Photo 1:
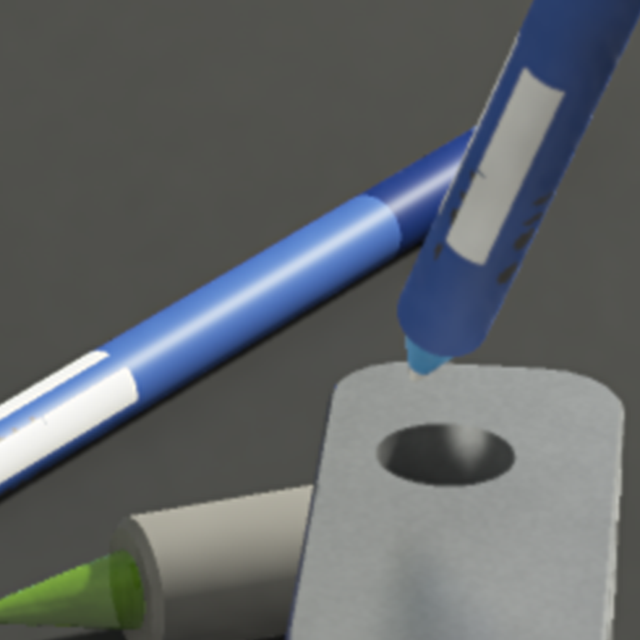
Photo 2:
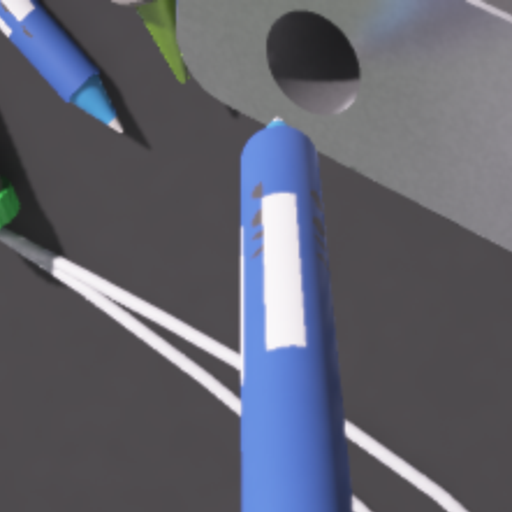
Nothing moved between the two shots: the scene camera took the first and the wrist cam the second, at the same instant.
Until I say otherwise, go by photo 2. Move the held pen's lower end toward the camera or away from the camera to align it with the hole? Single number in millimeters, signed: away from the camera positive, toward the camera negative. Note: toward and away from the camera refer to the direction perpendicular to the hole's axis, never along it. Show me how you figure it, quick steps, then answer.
Photo 2: leading end at [277, 120], hole at [312, 64]
Photo 1: leading end at [414, 378], hole at [445, 454]
Let g be the gap along the axis, d the offset away from photo 2's camera, and s the offset downward in photo 2
s ≈ 1.9 mm
In photo 2 it looks 7.0 mm out along the axis: 0.67 g + 0.74 d - 0.01 s = 7.0
In photo 1 it looks -3.1 mm across the axis (right is positive): -0.85 d - 0.53 s = -3.1
Solving: g = 7.8 mm, d = 2.5 mm
Answer: -2.5
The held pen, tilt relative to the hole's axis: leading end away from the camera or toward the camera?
Away
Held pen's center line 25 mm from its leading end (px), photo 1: [483, 230]
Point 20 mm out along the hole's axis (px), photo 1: [452, 255]
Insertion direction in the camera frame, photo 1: [-0.02, 0.87, 0.49]
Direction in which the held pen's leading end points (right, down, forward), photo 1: [-0.21, 0.46, 0.86]
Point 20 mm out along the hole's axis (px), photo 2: [219, 152]
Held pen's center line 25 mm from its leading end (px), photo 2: [282, 227]
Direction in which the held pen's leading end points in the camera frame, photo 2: [0.00, -0.67, 0.74]
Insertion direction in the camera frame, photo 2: [0.54, -0.67, 0.51]
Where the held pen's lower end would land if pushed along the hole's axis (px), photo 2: [311, 87]
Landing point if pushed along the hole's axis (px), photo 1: [412, 455]
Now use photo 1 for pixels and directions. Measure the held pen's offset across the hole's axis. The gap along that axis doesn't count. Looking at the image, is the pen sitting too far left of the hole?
Yes
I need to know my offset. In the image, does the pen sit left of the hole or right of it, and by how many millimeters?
Left of it, 3.1 mm
